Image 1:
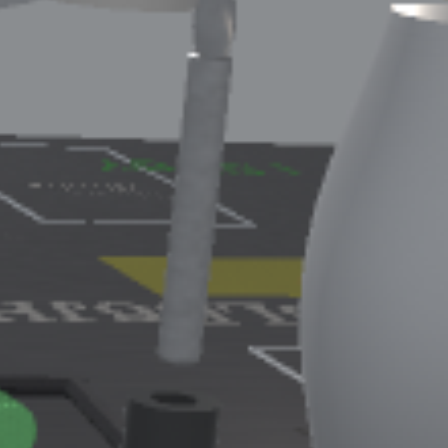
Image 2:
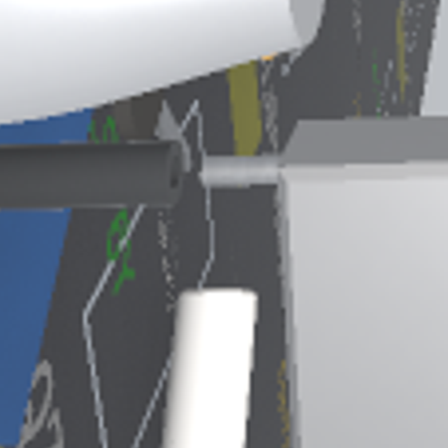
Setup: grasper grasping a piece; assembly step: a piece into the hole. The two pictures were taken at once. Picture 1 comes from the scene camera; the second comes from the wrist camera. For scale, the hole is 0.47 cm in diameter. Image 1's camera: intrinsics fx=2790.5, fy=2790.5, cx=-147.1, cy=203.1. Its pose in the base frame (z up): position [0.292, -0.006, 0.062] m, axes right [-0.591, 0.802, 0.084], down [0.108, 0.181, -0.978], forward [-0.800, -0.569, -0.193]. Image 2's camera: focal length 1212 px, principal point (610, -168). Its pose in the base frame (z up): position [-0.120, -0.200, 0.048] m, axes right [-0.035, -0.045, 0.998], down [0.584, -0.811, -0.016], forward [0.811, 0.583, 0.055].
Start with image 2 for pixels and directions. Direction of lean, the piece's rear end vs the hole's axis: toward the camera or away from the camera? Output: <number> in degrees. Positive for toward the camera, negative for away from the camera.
0.0
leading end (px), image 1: (178, 360)
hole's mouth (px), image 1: (173, 398)
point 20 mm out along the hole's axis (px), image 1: (195, 199)
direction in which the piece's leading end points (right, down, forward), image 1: [-0.08, 0.98, 0.19]
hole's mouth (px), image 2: (175, 172)
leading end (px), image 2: (202, 171)
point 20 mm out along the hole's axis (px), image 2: (312, 168)
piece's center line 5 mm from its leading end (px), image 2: (236, 170)
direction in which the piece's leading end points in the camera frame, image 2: [-1.00, 0.01, -0.05]
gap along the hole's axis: 4 mm
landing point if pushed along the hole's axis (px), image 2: (175, 172)
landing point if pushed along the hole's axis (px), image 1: (173, 398)
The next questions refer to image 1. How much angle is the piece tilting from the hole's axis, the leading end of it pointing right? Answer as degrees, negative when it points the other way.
0.1
